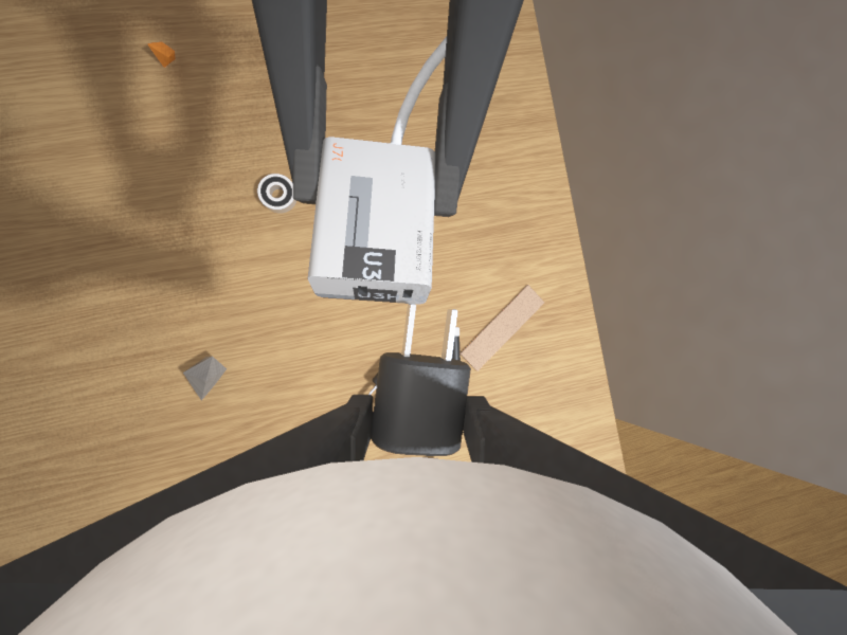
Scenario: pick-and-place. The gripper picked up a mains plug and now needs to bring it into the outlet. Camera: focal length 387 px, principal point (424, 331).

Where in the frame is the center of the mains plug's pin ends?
(432, 306)
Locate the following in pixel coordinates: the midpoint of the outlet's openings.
(385, 292)
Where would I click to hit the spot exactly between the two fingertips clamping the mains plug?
(418, 414)
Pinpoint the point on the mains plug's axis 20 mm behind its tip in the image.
(424, 371)
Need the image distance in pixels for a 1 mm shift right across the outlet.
3.5
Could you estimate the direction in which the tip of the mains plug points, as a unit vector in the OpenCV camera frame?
[0.12, -0.99, -0.04]
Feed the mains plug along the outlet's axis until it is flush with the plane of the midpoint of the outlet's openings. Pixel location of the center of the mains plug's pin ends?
(432, 302)
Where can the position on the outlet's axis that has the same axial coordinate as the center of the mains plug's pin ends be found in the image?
(385, 296)
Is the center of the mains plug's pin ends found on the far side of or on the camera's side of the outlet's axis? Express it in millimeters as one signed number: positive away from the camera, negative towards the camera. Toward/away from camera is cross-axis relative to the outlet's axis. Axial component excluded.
7
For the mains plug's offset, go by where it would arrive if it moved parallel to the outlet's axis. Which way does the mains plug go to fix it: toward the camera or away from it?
Toward the camera, 7 mm.
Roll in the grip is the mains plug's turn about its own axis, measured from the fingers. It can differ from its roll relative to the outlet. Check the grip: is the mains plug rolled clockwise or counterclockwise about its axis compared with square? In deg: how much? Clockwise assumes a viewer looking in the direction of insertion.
Clockwise, 11°
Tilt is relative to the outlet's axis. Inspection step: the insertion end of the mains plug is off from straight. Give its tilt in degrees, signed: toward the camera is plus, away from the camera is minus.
16°
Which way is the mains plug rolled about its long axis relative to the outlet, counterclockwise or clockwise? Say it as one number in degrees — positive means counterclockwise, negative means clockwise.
-6
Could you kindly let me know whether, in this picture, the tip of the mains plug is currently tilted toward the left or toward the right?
The tip is tilted toward the right.
